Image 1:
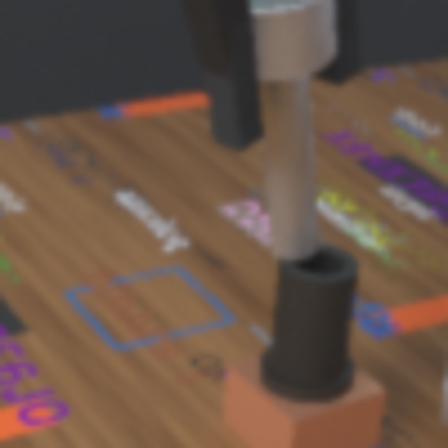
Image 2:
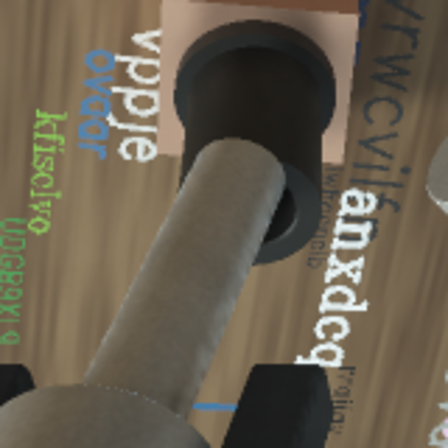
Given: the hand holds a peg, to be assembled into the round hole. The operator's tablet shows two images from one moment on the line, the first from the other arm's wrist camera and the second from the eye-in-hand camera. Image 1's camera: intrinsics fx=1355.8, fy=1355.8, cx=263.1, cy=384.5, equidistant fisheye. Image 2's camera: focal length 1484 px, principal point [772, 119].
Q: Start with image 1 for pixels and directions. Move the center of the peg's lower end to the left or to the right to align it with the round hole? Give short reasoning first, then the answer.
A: Tip at [295, 244], round hole at [319, 261]
Gap along the axis ≈ 1.4 mm
Pushed straight in, it lands at [295, 250]
Its miss has a component of 25.3 px to the left
Scale that way ≈ 4.69 px/mm
Offset = 25.3 / 4.69 = 5.4 mm
So: Right
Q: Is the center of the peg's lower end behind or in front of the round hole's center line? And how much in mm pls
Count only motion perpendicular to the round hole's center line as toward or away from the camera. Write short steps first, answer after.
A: Image 1: tip at [295, 244], round hole at [319, 261]
Image 2: tip at [240, 174], round hole at [250, 212]
Let g be the gap along the axis, d the offset away from image 1's camera, and s the offset to the right in image 1
s ≈ -5.4 mm
In image 1 it looks 3.1 mm out along the axis: 0.89 g + 0.47 d = 3.1
In image 2 it looks -4.5 mm out along the axis: 0.61 g - 0.6 d + 0.52 s = -4.5
Solving: g = 1.3 mm, d = 4.1 mm
So: 4.1 mm behind
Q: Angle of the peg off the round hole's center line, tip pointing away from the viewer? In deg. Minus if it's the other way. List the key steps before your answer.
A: If it were straight, the peg would be seen about 63° from end-on
It's seen about 53° from end-on
Its rear end leans 63 - 53 = 10° toward the viewer, so its tip points away from the viewer
So: 10
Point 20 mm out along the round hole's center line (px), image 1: [328, 176]
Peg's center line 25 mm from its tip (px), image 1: [287, 146]
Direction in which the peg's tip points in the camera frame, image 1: [0.08, 0.73, 0.68]
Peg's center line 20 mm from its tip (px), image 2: [190, 282]
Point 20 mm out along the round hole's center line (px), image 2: [244, 318]
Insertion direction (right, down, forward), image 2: [-0.25, -0.56, 0.79]
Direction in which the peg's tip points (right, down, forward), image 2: [-0.02, -0.56, 0.83]
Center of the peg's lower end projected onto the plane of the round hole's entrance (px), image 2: [240, 168]
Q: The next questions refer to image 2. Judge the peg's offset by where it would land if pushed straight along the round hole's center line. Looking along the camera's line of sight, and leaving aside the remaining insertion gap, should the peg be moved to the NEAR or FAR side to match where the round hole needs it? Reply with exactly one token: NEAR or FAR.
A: FAR
